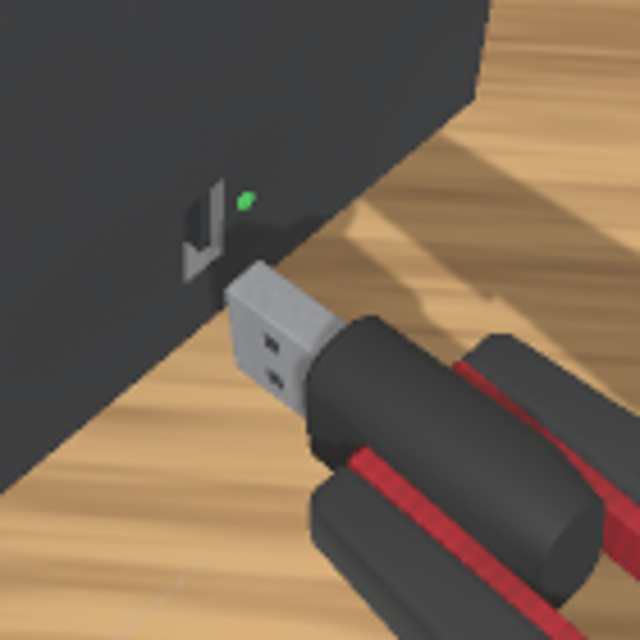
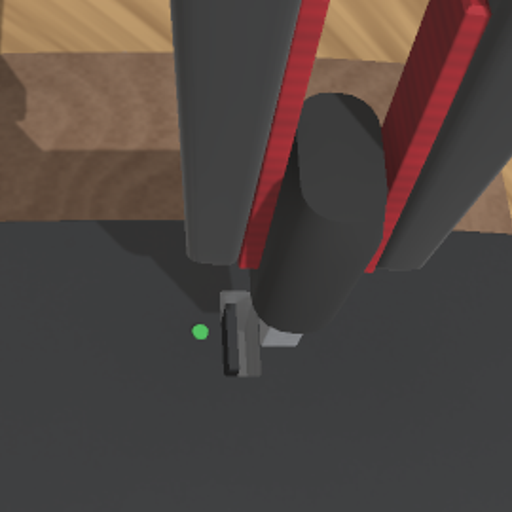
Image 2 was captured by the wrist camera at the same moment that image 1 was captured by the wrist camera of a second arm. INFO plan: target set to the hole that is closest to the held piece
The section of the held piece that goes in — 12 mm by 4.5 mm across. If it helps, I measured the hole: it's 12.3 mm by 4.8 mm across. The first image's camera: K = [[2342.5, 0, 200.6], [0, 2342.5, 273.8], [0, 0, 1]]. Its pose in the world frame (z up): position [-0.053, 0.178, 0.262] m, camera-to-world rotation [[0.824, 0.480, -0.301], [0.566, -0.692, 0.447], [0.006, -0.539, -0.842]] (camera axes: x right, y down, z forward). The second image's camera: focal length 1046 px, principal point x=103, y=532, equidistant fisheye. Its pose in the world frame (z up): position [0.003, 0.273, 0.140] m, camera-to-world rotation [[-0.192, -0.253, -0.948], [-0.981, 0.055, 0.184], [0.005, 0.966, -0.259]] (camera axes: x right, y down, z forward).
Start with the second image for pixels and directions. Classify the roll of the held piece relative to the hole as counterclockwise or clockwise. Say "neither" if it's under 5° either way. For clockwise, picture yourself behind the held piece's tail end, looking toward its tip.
neither
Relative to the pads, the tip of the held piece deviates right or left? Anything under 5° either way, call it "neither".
neither
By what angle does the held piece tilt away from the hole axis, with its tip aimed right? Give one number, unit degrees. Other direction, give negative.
-2
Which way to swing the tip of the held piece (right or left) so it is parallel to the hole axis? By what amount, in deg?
Right, 2°
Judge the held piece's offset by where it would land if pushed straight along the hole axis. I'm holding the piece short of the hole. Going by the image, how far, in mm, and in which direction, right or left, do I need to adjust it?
3.1 mm, left
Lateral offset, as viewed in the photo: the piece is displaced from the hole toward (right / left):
Right
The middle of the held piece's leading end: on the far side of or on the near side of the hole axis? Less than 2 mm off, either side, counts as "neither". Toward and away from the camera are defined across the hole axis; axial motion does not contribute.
neither
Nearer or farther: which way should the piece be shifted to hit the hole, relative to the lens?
Nearer
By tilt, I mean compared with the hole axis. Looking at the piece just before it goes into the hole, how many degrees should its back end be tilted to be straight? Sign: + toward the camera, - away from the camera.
-8°
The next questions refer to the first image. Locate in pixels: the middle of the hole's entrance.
x=204, y=231
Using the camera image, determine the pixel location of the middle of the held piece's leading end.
x=246, y=313
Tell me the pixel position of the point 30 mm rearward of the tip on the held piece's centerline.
x=496, y=500
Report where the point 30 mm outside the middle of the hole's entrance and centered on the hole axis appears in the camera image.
x=443, y=435
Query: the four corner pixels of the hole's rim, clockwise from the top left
x=185, y=209, x=223, y=178, x=222, y=252, x=185, y=282
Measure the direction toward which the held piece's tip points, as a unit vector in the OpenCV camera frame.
[-0.70, -0.52, 0.49]
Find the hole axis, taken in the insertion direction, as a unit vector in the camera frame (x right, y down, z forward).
[-0.70, -0.60, 0.38]
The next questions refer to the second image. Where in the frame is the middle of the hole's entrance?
x=240, y=333
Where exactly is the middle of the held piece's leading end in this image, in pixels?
x=276, y=300
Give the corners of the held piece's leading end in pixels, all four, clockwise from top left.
x=255, y=254, x=291, y=255, x=296, y=347, x=259, y=346
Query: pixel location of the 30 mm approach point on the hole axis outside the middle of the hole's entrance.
x=274, y=208
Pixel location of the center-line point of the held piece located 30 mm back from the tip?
x=323, y=195
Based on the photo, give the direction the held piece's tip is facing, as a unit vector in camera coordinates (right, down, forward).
[0.00, 0.12, 0.99]
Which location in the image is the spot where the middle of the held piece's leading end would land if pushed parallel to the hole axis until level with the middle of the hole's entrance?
x=265, y=331
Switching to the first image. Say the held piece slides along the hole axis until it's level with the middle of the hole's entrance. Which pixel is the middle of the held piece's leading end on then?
x=178, y=254
